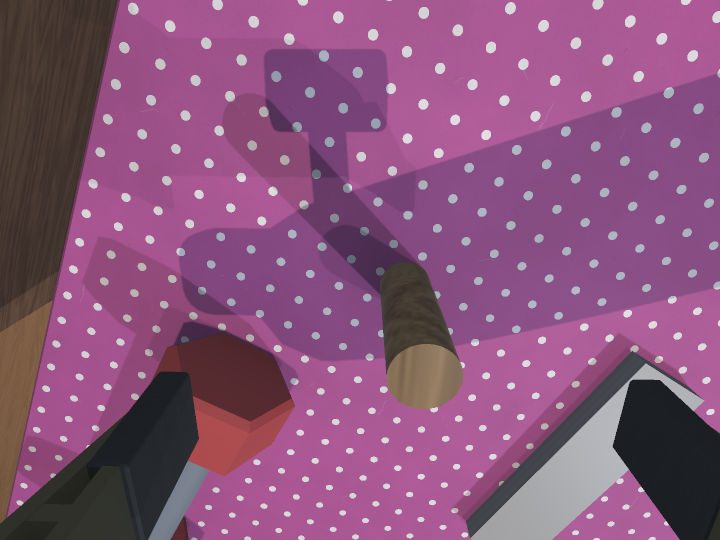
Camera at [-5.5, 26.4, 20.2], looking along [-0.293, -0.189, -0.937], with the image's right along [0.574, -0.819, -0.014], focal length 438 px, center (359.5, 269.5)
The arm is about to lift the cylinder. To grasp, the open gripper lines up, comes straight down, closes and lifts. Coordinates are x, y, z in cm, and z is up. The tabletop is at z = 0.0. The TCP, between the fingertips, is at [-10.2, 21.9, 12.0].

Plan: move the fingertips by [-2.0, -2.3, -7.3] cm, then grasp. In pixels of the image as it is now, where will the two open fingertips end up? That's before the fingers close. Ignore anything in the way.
[289, 352] and [526, 356]

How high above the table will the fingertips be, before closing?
4.7 cm

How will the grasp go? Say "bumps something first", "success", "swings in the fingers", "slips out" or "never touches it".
success
